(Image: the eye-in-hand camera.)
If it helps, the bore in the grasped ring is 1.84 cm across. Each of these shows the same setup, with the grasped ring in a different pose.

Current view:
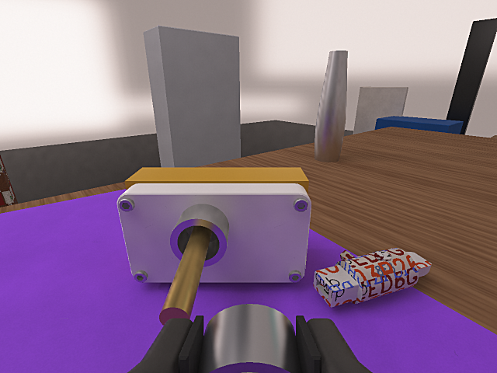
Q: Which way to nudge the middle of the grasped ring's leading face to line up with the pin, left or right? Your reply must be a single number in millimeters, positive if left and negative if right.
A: 22.0
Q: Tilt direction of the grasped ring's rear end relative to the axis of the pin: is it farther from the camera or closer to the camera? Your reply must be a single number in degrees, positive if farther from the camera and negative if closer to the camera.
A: 1.3
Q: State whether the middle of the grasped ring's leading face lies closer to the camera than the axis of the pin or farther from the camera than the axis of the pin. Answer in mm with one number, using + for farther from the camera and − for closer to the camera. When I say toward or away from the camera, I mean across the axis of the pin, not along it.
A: -4.3
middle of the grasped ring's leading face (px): (249, 336)
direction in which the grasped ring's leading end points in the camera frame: [0.00, -0.40, 0.92]

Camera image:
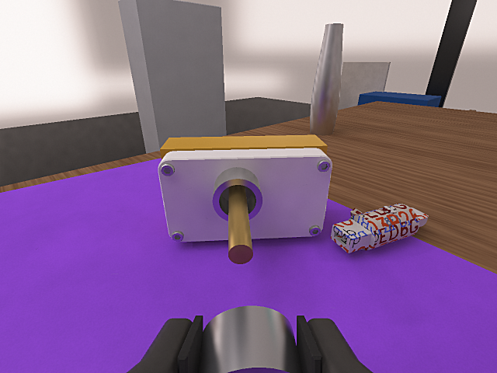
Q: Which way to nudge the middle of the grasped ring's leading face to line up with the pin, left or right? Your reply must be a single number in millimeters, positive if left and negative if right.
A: 0.7
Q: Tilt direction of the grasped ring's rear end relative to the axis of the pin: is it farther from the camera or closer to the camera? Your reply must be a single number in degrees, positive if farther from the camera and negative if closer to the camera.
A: 0.0
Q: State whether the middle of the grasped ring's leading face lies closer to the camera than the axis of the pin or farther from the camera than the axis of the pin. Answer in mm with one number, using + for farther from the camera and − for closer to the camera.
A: 5.0
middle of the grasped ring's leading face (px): (247, 336)
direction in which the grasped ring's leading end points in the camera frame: [-0.07, -0.45, 0.89]

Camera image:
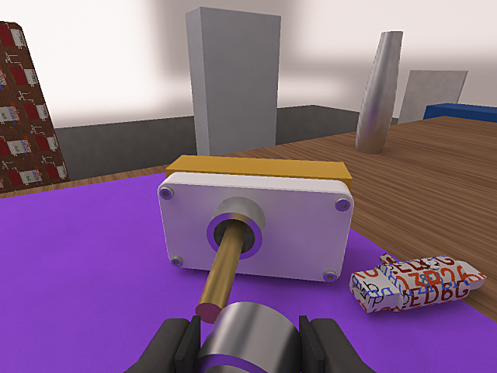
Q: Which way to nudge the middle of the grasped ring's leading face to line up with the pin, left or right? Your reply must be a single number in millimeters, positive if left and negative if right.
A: 15.0
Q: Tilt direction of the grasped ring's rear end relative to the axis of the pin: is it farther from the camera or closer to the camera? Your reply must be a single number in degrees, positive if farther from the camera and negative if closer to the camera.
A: -0.8
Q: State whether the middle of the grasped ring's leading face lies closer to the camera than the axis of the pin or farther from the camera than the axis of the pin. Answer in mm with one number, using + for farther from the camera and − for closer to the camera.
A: -2.8
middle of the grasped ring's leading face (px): (258, 336)
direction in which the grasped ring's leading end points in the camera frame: [0.31, -0.37, 0.88]

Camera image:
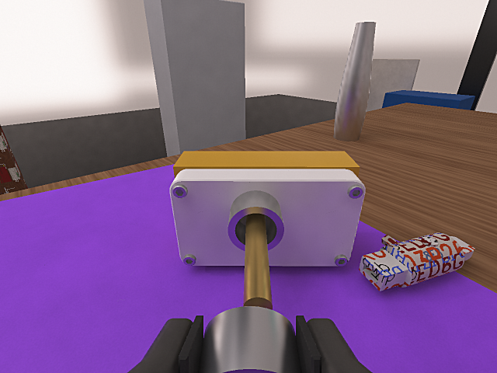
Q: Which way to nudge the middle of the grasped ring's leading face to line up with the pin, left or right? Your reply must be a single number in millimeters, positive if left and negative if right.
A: -2.4
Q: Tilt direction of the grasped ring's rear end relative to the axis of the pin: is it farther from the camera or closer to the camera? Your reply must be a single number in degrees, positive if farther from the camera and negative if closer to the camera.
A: 0.0
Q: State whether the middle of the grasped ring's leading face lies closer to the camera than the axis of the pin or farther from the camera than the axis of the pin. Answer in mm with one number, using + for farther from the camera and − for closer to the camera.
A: -0.1
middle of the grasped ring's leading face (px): (249, 336)
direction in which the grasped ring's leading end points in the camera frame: [0.00, -0.46, 0.89]

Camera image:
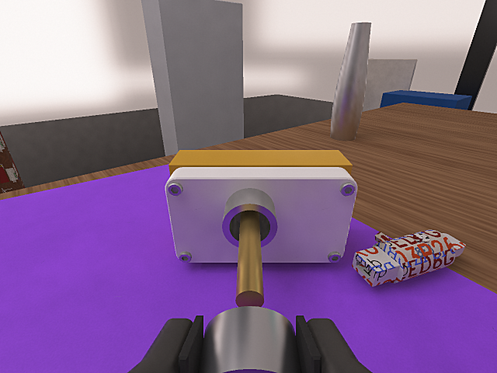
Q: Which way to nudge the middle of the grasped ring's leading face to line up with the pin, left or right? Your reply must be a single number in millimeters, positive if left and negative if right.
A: 0.0
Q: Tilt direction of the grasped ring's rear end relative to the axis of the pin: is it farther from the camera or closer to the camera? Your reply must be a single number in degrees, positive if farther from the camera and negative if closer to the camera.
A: 0.0
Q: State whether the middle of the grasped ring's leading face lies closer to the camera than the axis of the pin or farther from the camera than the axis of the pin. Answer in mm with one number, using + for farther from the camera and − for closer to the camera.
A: 0.0
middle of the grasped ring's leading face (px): (249, 336)
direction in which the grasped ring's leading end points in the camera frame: [0.00, -0.46, 0.89]

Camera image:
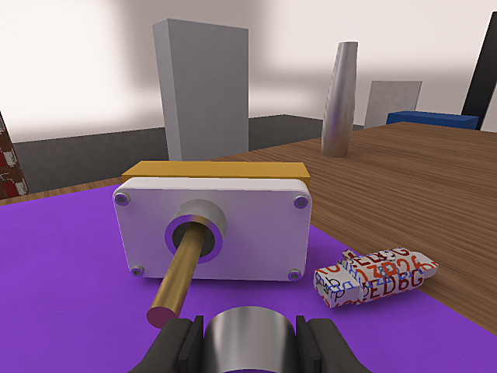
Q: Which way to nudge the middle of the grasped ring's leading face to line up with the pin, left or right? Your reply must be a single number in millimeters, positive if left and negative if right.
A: 25.0
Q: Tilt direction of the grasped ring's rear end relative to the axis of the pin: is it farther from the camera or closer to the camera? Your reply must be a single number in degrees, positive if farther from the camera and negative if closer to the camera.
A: 3.5
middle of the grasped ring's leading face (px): (249, 336)
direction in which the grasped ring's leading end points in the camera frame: [0.00, -0.46, 0.89]

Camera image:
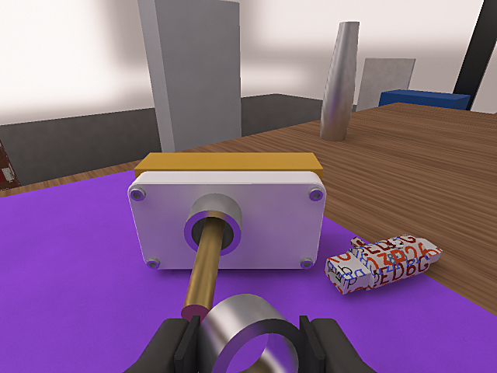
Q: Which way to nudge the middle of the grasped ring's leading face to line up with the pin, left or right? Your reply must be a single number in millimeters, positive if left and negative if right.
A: 12.9
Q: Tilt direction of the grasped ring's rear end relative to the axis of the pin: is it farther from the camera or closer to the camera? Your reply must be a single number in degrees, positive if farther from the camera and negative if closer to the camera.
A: -29.4
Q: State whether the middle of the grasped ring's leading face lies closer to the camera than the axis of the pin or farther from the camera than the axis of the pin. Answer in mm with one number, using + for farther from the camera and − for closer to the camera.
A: -1.8
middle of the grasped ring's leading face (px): (238, 338)
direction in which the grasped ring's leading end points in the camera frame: [-0.40, -0.01, 0.92]

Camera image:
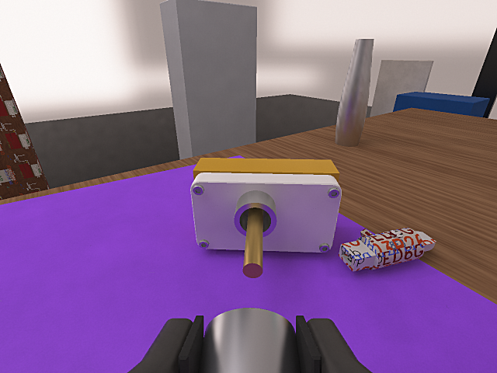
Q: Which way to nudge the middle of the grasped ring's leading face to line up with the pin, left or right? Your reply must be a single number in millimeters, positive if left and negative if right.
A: 0.2
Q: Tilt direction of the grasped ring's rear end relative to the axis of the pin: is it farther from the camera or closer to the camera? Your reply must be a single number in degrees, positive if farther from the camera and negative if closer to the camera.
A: 2.2
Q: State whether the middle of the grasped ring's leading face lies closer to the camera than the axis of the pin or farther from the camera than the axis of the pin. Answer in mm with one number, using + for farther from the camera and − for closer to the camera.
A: -17.1
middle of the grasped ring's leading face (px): (250, 336)
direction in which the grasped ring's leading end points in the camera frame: [0.01, -0.50, 0.87]
